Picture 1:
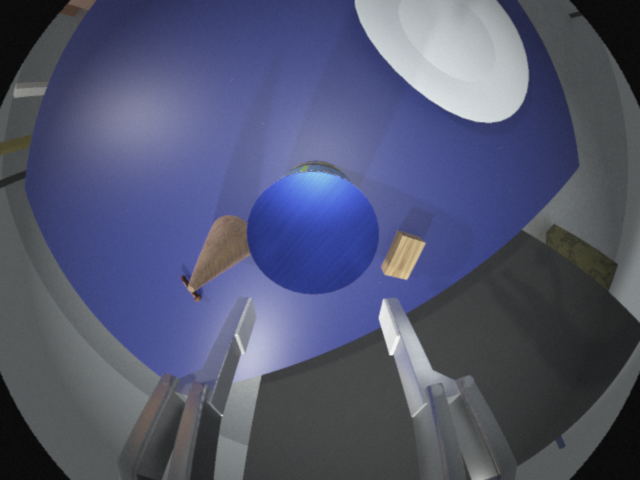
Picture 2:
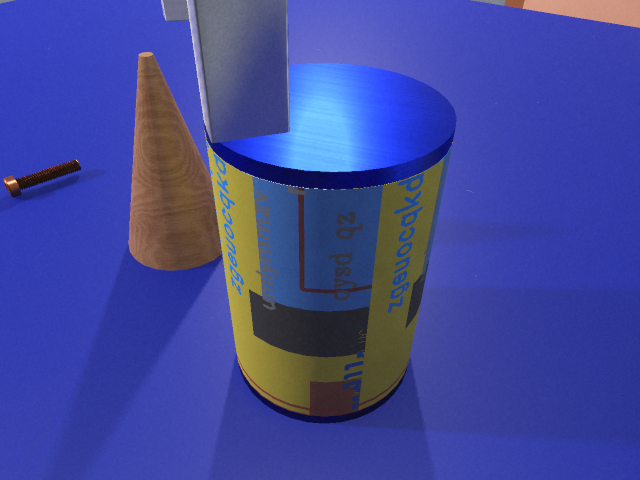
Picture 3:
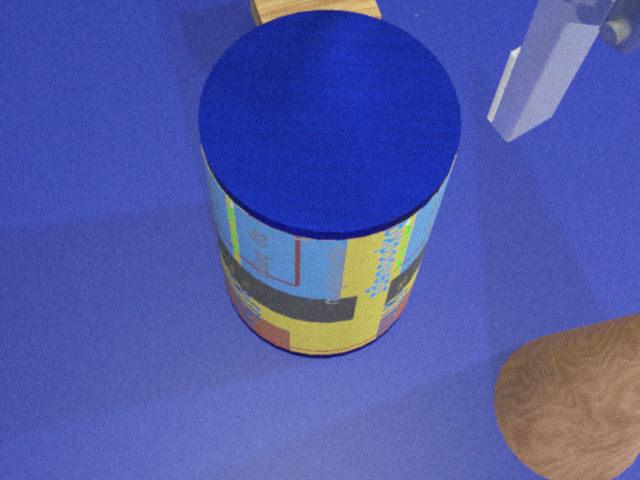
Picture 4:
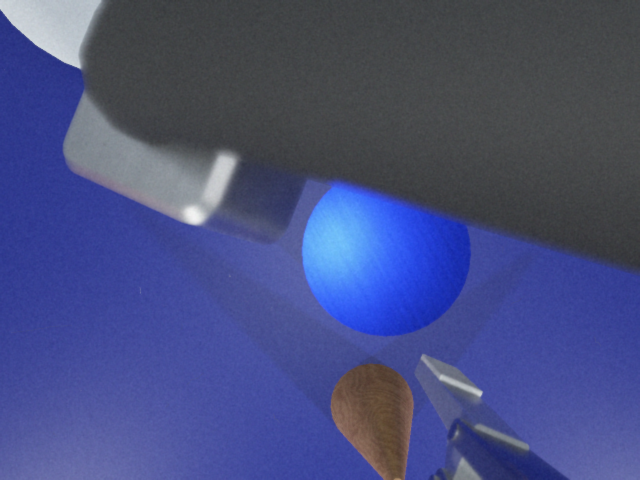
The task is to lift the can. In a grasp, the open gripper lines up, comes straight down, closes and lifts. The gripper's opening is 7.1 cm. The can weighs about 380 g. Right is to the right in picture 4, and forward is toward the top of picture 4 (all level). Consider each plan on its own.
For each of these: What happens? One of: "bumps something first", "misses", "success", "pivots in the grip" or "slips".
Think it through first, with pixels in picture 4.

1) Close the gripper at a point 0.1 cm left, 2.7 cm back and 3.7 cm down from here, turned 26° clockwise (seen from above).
Open fingertips: [390, 375] and [501, 278]
Their height above the table: 9.1 cm
Way in: clear.
Between the pads: nothing. They close 0.4 cm to the side of it.
Answer: misses

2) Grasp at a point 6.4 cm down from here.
Open fingertips: [407, 328] and [458, 207]
Their height above the table: 6.4 cm
Way in: clear.
The fingers overlap it by 4.6 cm from their tips.
They meet a corner or a slope.
That's too steep for friction to hold.
Answer: slips
